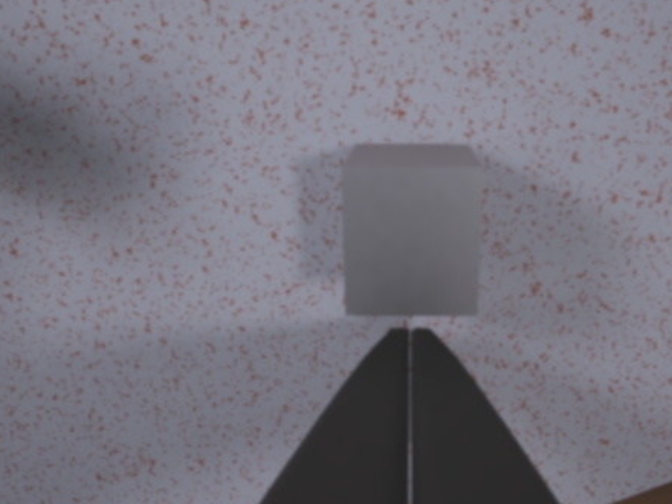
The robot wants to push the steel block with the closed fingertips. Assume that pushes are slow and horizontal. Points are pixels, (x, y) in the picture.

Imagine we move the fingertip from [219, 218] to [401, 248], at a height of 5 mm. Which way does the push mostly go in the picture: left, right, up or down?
right

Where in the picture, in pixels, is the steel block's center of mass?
[411, 222]

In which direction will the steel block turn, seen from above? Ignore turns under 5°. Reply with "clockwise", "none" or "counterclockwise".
counterclockwise
